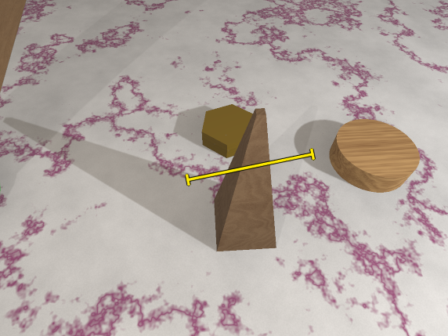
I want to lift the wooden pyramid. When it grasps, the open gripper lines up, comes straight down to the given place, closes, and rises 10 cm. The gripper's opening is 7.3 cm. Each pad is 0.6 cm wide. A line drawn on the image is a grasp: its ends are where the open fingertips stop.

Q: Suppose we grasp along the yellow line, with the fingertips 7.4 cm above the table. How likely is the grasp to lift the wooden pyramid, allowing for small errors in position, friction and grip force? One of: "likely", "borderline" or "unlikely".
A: likely
